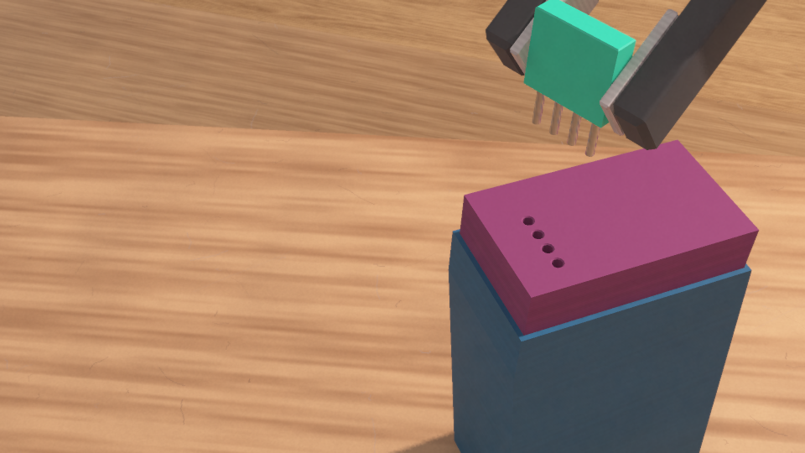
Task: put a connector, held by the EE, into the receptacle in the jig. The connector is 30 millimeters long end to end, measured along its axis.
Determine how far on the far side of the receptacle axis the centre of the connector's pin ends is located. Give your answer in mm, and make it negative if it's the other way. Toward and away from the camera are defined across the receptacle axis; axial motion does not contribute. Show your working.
Tip at (562, 137), receptacle at (542, 241)
Gap along the axis ≈ 31.0 mm
Pushed straight in, it lands at (543, 235)
Its miss has a component of 6.3 px farther from the camera
Scale that way ≈ 2.87 px/mm
Offset = 6.3 / 2.87 = 2.2 mm
So: 2.2

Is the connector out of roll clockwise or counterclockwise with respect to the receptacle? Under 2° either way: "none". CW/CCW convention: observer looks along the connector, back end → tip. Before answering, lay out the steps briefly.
Across its tip, its midline runs from (533, 120) to (592, 155)
Matched to the receptacle, that would run from (544, 115) to (581, 160)
So it's rolled about 23° counterclockwise
So: counterclockwise

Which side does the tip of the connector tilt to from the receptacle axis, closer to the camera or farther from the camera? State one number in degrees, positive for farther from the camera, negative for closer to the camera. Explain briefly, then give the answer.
Tip at (562, 137)
30 mm back along its center line: (585, 23)
If it were straight, that would be at (584, 25)
The difference has a component of 1.9 px farther from the camera
At about 2.73 px/mm, that's 1.9 / 2.73 = 0.7 mm
Its back end leans asin(0.7 / 30) = 1° that way, so its tip points closer to the camera
So: -1
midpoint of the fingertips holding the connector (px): (565, 93)
